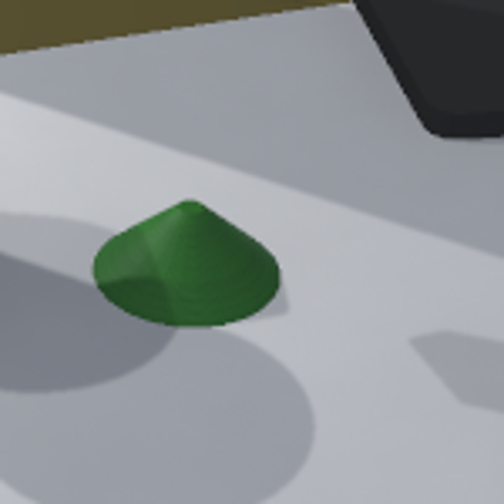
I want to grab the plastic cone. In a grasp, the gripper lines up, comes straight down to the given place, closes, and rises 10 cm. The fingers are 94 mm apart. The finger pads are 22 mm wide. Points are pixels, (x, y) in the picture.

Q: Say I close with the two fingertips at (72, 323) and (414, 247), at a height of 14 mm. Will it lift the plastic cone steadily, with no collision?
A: No
